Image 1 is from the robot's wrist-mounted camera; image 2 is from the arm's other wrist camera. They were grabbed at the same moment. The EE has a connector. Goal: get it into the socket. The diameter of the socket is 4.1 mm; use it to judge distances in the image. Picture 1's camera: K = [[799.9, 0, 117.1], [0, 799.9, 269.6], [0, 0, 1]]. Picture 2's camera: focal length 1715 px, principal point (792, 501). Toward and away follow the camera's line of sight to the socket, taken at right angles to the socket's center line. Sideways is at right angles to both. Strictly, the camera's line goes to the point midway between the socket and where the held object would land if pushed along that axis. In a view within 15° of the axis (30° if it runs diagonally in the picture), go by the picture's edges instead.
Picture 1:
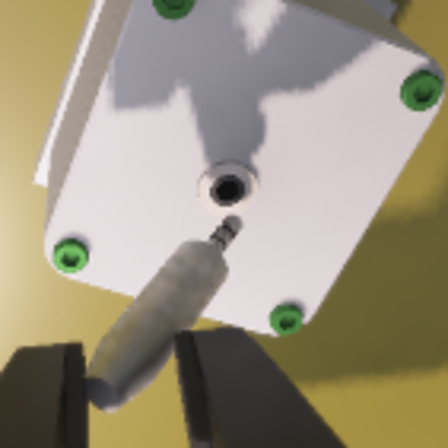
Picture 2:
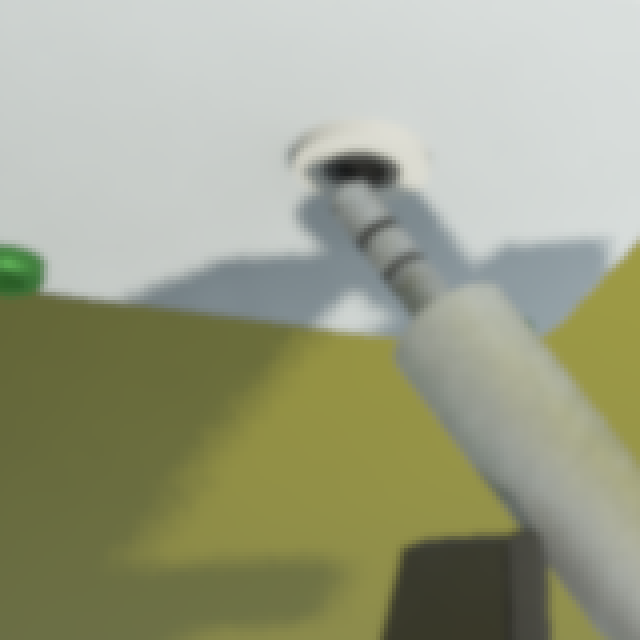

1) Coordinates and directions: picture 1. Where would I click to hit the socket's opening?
(227, 190)
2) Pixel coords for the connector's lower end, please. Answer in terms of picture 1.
(234, 221)
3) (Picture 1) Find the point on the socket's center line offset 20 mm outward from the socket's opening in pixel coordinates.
(248, 249)
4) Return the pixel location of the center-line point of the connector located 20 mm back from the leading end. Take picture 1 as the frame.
(185, 285)
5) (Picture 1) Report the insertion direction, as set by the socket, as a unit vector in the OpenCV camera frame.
[-0.05, -0.54, 0.84]
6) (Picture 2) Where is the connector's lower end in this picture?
(346, 194)
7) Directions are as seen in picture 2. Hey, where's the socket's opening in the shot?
(361, 170)
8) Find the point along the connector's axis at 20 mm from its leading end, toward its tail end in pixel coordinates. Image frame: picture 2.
(495, 387)
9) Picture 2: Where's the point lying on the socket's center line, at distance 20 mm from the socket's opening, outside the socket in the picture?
(365, 405)
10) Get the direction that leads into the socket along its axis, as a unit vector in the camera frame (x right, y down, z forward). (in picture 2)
[-0.09, -0.94, 0.32]
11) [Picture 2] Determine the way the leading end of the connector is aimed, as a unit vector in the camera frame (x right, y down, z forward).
[-0.61, -0.75, 0.26]
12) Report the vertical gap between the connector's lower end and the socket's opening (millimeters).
4
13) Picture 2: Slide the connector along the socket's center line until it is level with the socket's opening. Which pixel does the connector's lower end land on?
(346, 145)
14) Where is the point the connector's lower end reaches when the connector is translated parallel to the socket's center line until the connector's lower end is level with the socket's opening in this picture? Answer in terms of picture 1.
(230, 209)
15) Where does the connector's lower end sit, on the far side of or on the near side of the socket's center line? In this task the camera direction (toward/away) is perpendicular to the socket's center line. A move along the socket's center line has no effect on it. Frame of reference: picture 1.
Far side
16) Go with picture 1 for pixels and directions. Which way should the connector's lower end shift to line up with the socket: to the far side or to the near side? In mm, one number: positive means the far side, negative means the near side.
-4
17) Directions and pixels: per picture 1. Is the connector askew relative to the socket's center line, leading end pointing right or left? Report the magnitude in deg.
32° right
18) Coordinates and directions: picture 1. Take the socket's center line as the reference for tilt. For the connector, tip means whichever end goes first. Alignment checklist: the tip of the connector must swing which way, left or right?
left
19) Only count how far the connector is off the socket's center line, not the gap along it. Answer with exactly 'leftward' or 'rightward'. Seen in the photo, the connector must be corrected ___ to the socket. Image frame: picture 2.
rightward
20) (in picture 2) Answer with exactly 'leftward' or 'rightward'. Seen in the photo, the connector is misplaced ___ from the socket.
leftward
